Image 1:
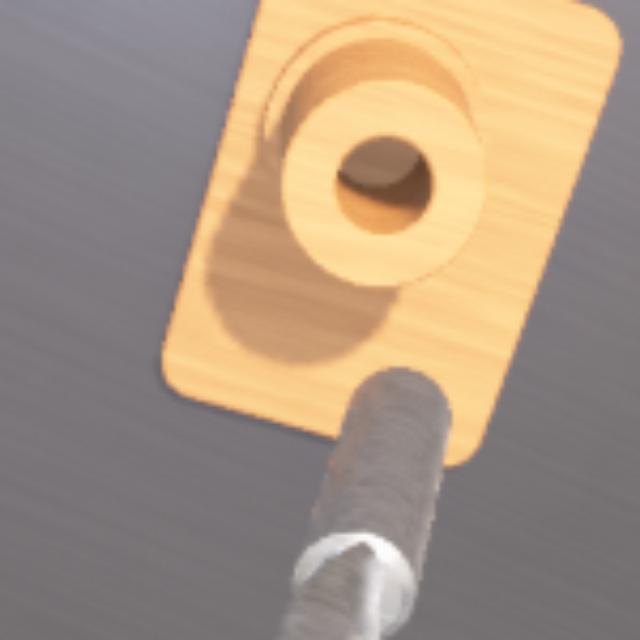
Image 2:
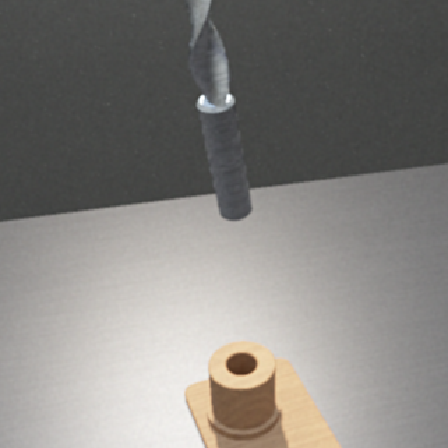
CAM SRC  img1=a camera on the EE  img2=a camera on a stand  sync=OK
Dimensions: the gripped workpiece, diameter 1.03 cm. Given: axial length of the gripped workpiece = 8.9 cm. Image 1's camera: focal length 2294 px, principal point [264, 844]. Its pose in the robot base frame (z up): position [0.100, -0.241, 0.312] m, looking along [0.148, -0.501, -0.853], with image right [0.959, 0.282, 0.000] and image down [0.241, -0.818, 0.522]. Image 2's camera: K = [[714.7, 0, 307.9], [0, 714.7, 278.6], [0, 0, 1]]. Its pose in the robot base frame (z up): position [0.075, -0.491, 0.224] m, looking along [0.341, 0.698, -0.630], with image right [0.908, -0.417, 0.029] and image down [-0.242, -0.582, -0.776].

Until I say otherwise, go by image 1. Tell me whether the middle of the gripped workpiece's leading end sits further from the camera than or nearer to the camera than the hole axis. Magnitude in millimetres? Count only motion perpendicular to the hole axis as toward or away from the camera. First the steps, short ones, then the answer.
Image 1: leading end at [400, 413], hole at [384, 187]
Image 2: leading end at [236, 212], hole at [241, 363]
Let g be the gap along the axis, d the offset away from image 1's camera, and s the offset to the right in image 1
s ≈ -1.9 mm
In image 1 it looks 21.1 mm out along the axis: 0.27 g + 0.96 d + 0.01 s = 21.1
In image 2 it looks 46.7 mm out along the axis: 0.7 g - 0.5 d + 0.51 s = 46.7
Solving: g = 69.8 mm, d = 2.4 mm
Answer: 2.4 mm further

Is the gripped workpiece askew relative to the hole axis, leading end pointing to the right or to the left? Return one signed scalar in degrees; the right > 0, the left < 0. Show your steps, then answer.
Leading end at [400, 413]
30 mm back along its center line: [365, 543]
If it were straight, that would be at [417, 539]
The difference has a component of 52.0 px to the left
At about 11.64 px/mm, that's 52.0 / 11.64 = 4.5 mm
Its tail end leans asin(4.5 / 30) = 9° that way, so its leading end points to the right
Answer: 9

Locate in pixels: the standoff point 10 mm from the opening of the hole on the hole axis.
[388, 211]

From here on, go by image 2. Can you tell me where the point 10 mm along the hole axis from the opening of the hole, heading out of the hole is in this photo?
[241, 344]

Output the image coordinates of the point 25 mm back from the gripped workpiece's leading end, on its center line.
[223, 145]

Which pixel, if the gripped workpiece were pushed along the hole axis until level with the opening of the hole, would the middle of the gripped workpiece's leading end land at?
[242, 369]

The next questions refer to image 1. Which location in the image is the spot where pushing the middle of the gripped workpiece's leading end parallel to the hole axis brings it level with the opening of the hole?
[371, 208]

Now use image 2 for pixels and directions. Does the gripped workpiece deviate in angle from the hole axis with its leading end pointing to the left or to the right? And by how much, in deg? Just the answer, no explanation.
6° right

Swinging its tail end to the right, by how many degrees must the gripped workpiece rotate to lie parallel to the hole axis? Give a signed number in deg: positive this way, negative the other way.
6
